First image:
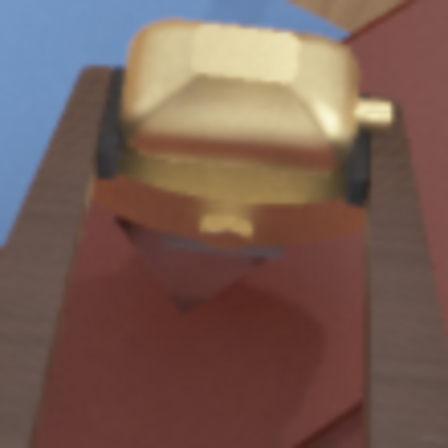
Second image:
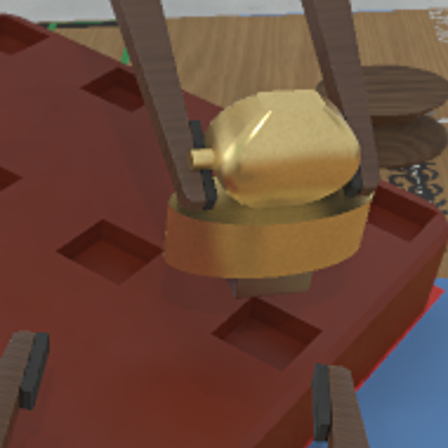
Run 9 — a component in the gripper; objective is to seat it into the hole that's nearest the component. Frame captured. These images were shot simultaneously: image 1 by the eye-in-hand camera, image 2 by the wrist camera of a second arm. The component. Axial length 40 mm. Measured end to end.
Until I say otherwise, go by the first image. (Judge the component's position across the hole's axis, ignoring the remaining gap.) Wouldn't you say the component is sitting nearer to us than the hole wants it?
Yes
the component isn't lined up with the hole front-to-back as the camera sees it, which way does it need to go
back, away from the camera
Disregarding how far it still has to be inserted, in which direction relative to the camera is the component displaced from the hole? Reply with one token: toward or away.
toward
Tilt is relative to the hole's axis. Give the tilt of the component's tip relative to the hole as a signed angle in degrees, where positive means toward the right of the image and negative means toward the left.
-2°
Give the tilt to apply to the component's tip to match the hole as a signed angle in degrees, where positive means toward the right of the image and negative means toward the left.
+2°
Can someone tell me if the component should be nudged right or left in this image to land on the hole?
It should be nudged left.
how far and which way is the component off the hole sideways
4.1 mm right
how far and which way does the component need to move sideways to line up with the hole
4.1 mm left
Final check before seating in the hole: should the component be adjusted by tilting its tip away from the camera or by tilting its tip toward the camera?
It should be adjusted by tilting its tip 2° away from the camera.
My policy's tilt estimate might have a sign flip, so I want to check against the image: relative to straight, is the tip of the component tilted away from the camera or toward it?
The tip is tilted toward the camera.
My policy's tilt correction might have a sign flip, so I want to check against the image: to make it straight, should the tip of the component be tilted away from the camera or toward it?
The tip should be tilted away from the camera.
